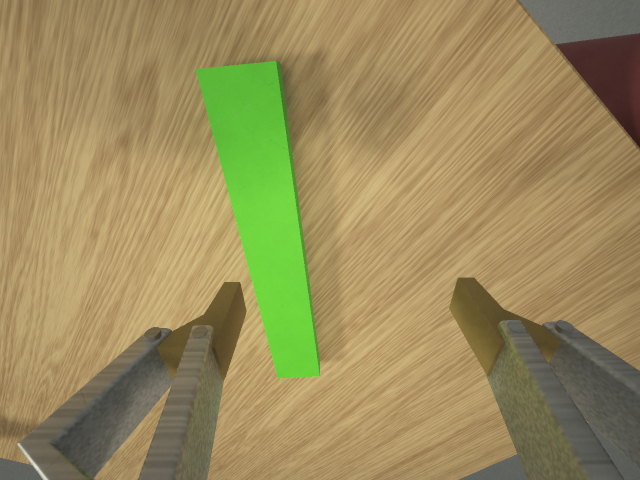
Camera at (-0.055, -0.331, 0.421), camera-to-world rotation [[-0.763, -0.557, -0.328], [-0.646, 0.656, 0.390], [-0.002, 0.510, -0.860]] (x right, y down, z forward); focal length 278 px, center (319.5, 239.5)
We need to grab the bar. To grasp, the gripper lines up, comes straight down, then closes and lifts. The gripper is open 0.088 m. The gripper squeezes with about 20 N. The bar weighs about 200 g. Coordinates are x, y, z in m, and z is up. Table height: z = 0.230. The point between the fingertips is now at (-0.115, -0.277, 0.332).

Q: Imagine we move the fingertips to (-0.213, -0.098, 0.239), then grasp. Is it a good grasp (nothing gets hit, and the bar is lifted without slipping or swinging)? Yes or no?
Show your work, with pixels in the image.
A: Open fingertips: (251, 377) and (333, 376)
Their height above the table: 0.009 m
Way in: clear.
Between the pads: nothing. They close 0.004 m to the side of it.
Answer: No

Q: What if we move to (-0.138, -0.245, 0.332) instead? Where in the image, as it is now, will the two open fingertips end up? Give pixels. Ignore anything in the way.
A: (247, 358) and (426, 355)
